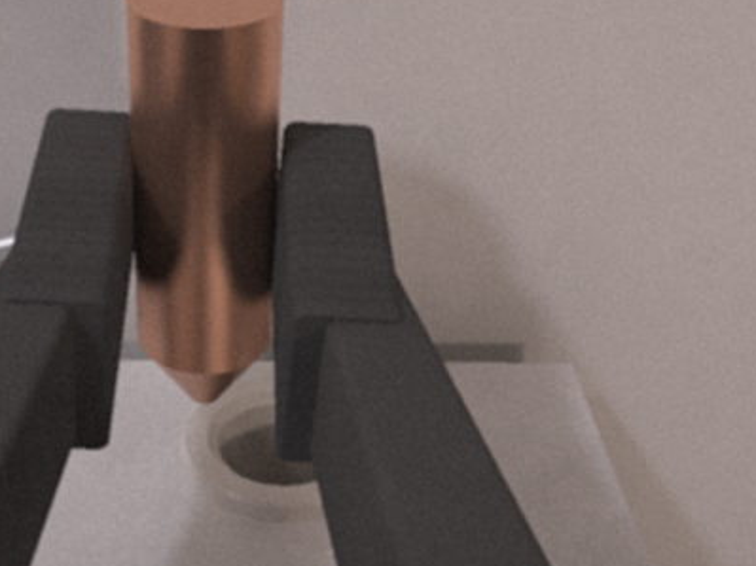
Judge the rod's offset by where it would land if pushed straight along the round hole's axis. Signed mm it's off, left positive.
8.6 mm

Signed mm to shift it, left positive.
-8.6 mm

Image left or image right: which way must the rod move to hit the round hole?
Image right

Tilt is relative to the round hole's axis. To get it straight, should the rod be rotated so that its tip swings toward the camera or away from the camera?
Toward the camera

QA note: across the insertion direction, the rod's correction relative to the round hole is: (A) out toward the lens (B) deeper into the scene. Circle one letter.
B

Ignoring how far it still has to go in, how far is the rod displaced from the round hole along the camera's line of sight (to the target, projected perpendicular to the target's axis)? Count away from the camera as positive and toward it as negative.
-4.5 mm
